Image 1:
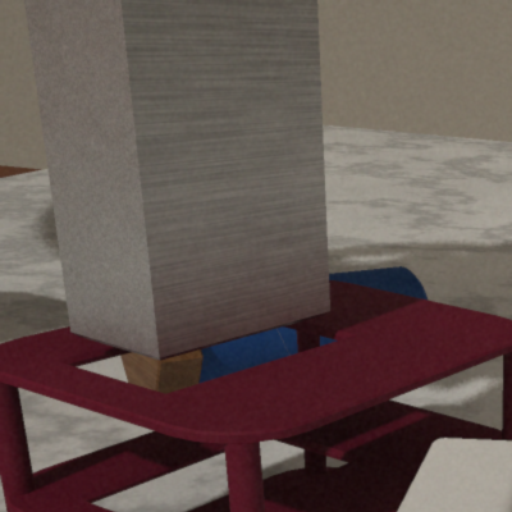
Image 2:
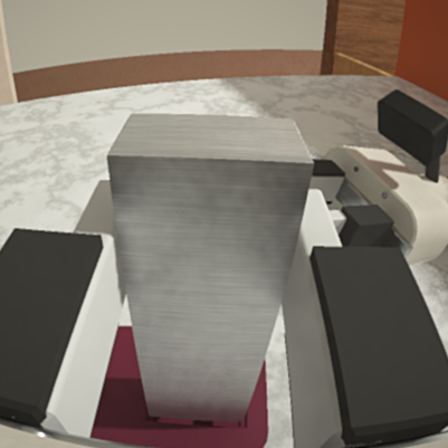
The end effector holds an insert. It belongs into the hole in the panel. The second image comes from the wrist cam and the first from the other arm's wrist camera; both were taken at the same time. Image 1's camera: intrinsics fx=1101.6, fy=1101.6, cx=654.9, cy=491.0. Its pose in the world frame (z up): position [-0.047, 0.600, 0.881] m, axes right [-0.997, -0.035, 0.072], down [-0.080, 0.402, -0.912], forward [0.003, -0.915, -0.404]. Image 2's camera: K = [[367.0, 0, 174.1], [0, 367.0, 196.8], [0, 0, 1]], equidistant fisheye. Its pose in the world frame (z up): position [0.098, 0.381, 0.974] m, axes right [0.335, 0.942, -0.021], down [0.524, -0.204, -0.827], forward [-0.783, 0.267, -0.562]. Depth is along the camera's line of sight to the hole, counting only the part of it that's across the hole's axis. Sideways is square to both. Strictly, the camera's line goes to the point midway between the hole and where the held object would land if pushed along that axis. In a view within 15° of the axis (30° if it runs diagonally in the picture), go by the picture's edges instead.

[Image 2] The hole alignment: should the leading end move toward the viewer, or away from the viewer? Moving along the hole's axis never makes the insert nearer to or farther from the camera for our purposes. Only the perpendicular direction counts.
Away
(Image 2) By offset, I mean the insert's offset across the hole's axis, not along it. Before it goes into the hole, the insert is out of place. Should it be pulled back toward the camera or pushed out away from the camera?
Pushed out
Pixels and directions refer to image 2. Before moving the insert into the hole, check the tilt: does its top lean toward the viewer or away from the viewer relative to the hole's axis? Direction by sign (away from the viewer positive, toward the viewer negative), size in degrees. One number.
1
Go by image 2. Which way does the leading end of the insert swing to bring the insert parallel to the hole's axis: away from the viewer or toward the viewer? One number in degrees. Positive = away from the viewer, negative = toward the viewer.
1
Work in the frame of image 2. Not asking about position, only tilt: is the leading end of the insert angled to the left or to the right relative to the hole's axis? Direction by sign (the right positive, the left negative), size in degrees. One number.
0
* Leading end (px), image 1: (208, 325)
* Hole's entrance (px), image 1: (215, 346)
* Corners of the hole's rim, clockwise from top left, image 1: (63, 360), (254, 311), (349, 334), (166, 390)
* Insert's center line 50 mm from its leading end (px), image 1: (182, 22)
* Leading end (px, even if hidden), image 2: (197, 398)
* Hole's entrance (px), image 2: (197, 399)
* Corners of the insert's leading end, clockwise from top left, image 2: (157, 376), (240, 381), (240, 420), (151, 415)
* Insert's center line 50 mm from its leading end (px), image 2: (201, 335)
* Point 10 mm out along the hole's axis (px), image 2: (198, 390)
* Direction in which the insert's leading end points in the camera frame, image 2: [0.02, 0.83, 0.55]
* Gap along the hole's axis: 3.7 mm
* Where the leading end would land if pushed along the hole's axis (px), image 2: (197, 402)
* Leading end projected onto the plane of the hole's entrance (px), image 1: (210, 345)
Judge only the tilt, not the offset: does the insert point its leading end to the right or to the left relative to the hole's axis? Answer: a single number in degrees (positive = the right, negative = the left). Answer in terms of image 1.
0
